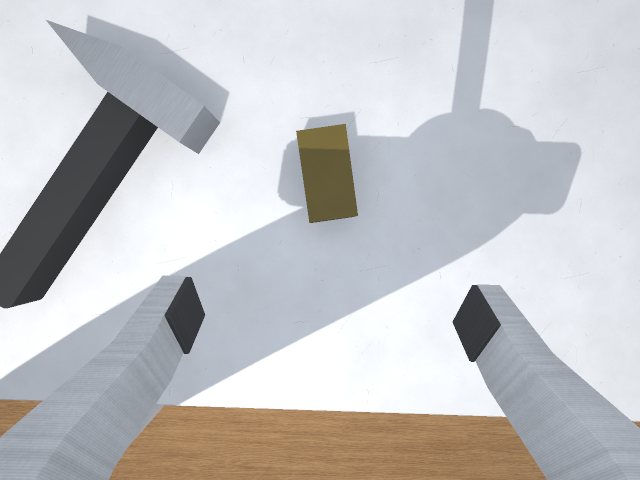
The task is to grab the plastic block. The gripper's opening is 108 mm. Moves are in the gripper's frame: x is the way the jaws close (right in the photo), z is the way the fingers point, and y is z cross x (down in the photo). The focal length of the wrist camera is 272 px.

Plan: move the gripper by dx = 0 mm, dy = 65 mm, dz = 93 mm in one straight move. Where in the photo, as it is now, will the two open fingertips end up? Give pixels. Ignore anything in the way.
[259, 261] and [389, 265]

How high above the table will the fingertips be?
-12 mm

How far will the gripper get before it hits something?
About 95 mm

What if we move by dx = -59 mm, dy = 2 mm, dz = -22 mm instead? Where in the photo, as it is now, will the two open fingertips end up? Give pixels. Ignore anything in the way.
[9, 342] and [316, 351]

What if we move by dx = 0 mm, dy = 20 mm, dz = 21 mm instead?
[223, 290] and [431, 296]

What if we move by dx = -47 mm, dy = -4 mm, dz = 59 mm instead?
[153, 209] and [342, 214]

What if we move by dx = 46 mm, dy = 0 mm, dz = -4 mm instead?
[311, 306] and [578, 314]

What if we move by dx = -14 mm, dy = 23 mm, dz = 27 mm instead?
[201, 284] and [400, 290]

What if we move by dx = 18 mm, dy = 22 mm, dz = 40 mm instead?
[265, 268] and [451, 274]

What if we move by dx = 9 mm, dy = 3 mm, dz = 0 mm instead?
[222, 302] and [479, 309]
